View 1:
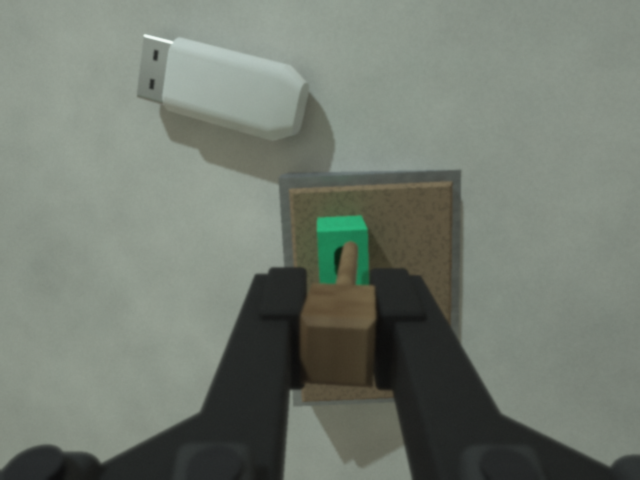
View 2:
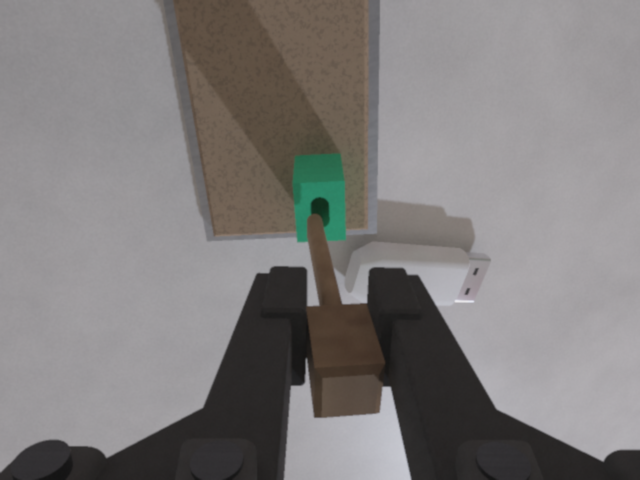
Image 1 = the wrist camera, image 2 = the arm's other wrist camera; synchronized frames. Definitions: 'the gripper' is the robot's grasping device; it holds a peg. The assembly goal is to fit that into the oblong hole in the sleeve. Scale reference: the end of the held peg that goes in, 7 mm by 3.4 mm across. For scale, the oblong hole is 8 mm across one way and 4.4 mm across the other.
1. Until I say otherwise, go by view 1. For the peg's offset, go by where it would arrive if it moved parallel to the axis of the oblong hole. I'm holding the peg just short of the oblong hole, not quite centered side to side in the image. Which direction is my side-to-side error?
Rightward.
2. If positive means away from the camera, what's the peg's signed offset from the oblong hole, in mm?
-2.0 mm
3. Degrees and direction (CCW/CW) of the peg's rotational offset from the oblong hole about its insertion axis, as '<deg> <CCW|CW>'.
3 CW
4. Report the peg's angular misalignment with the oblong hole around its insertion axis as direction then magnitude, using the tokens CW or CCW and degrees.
CW 3
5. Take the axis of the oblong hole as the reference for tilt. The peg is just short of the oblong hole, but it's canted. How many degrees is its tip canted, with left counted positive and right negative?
-5°
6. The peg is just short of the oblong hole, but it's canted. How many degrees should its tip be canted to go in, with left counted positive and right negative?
+5°
